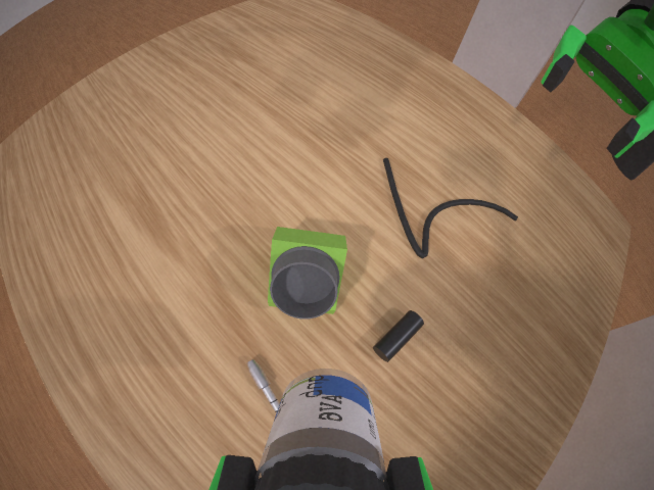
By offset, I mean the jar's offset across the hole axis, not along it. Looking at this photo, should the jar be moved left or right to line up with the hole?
It should be moved left.

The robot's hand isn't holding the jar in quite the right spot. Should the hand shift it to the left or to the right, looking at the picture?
It should shift it to the left.

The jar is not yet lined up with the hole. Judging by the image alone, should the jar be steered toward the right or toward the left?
Toward the left

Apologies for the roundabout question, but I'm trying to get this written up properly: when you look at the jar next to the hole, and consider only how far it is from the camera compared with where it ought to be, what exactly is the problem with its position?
It's too far from the camera

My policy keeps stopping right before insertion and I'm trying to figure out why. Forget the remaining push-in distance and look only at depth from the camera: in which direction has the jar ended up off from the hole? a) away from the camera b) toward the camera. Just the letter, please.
a

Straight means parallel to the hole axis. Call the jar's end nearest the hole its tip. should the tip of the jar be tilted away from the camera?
no

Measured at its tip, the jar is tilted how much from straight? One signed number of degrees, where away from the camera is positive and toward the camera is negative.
+21.9°

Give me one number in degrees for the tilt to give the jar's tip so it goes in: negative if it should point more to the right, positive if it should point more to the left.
+3.1°
